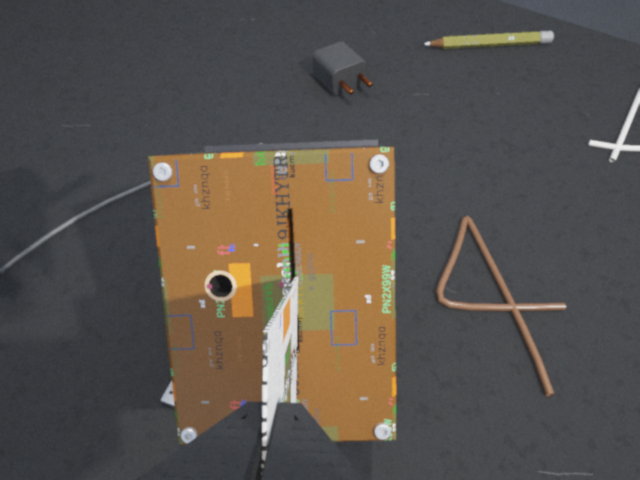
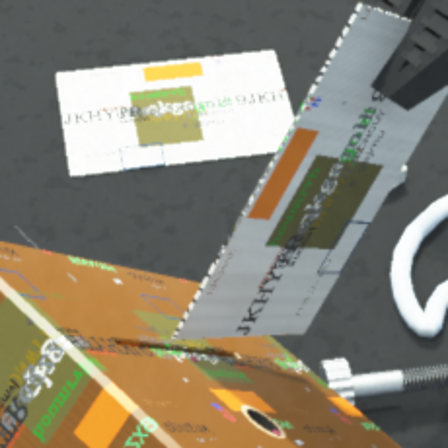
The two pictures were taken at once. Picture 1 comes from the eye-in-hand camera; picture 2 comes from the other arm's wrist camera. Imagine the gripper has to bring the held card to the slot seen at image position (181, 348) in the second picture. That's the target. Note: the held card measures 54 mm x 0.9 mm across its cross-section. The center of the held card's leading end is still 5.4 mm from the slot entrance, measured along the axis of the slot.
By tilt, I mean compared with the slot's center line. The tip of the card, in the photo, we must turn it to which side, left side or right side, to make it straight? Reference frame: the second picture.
left
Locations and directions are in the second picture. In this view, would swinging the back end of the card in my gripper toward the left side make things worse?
Yes
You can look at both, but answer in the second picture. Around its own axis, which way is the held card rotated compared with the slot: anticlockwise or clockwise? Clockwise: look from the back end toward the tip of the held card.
clockwise
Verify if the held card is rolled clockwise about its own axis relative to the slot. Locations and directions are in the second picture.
yes
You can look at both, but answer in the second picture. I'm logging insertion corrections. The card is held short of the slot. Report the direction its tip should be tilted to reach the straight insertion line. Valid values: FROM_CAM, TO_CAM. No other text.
TO_CAM
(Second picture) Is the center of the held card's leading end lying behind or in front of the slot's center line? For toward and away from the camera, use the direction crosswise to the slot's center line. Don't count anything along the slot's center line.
behind
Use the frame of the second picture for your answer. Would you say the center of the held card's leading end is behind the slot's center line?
yes
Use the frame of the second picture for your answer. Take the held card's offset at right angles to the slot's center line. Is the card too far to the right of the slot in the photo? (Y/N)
Y
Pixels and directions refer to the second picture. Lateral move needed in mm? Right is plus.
-10.1 mm
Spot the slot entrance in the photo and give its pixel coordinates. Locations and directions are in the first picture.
[292, 283]
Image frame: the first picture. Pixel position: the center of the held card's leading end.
[295, 350]
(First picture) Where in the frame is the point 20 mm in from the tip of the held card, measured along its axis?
[291, 366]
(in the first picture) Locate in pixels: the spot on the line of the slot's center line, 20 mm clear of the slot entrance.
[288, 301]
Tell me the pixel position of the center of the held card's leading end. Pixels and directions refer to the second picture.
[242, 335]
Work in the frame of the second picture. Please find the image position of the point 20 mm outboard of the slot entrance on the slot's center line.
[229, 277]
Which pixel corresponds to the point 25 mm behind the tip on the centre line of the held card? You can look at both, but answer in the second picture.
[291, 250]
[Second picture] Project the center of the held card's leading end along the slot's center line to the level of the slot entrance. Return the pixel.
[229, 353]
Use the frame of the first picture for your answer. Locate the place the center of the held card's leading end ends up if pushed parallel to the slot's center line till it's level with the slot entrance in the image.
[296, 344]
